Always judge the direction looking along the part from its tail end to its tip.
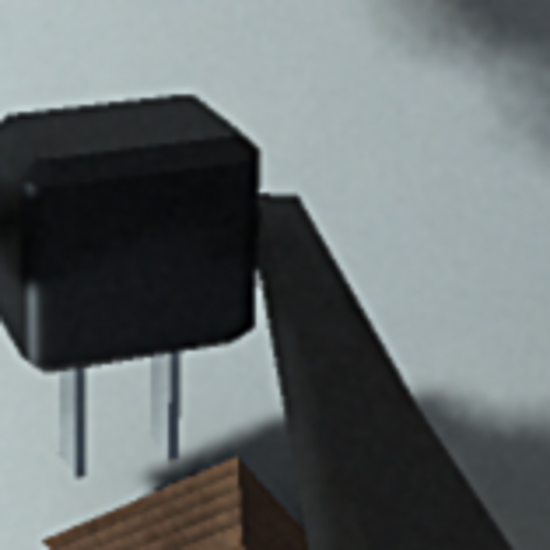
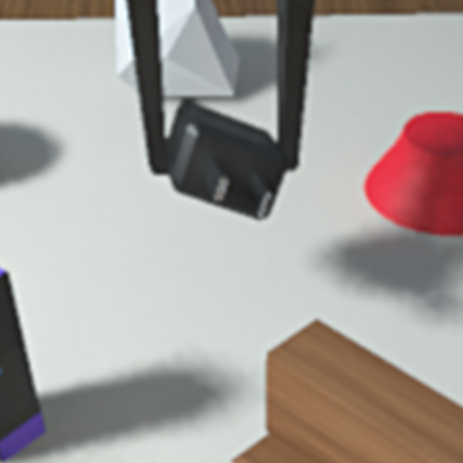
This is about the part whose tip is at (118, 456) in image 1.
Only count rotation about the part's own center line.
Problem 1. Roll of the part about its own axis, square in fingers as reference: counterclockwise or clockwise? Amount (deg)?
counterclockwise, 21°

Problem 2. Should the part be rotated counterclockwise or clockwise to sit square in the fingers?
clockwise
